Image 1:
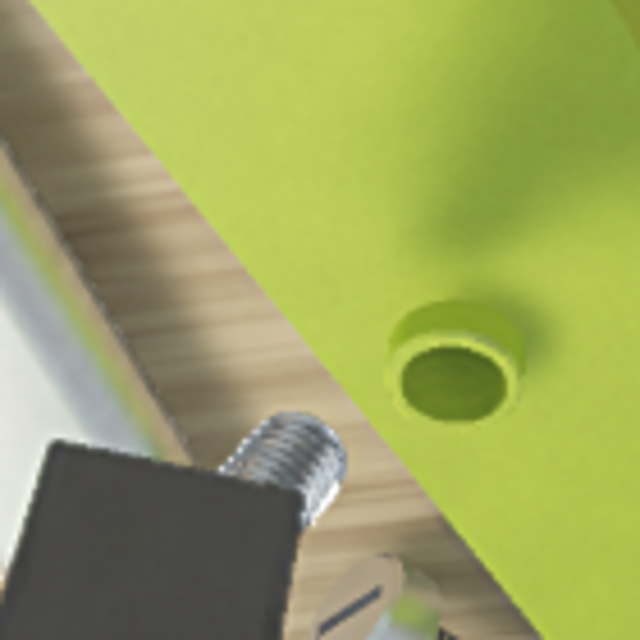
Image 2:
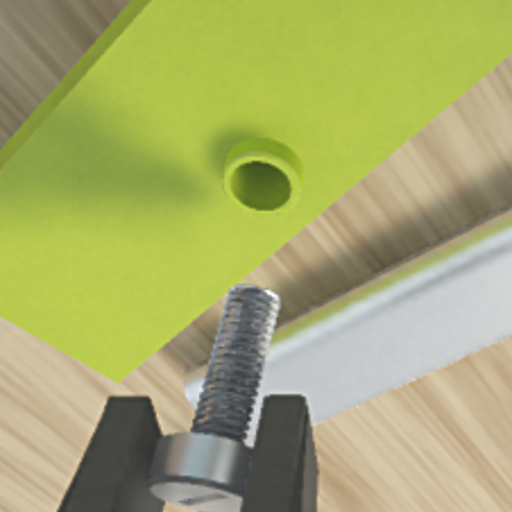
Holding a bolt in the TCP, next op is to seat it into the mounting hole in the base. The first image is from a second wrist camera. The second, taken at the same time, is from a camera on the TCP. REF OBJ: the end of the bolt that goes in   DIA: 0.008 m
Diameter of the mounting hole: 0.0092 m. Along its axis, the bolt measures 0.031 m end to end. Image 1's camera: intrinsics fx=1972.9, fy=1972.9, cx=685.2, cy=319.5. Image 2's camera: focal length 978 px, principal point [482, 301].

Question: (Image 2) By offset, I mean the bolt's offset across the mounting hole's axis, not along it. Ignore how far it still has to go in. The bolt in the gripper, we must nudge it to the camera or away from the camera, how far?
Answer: To the camera, 10.9 mm.
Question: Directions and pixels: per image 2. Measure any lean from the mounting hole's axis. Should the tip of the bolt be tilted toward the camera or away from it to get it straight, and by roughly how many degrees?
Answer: Away from the camera, 21°
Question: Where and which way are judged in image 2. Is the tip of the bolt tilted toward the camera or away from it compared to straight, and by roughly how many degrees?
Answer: Toward the camera, 21°
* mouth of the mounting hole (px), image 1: [453, 385]
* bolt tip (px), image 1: [304, 451]
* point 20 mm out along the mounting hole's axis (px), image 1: [433, 564]
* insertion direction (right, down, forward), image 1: [-0.01, -0.67, 0.74]
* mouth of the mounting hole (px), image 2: [260, 186]
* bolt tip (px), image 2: [254, 295]
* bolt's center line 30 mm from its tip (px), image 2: [204, 490]
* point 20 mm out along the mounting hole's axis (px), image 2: [237, 273]
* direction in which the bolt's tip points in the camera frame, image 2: [0.12, -0.88, 0.47]
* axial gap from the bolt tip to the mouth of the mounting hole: 11.9 mm
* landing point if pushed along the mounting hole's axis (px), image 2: [266, 245]
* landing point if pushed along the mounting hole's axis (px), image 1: [323, 349]
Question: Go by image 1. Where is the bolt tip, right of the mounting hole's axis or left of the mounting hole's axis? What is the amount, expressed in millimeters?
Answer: left, 11.1 mm
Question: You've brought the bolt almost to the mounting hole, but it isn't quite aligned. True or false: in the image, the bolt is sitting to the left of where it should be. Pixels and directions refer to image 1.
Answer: True
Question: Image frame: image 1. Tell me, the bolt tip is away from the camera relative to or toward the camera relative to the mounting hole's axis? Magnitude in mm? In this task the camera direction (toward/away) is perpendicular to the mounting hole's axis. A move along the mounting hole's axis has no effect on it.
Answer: toward, 2.0 mm
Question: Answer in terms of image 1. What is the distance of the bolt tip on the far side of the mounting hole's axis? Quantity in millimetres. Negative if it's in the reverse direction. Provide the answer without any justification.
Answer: -2.0
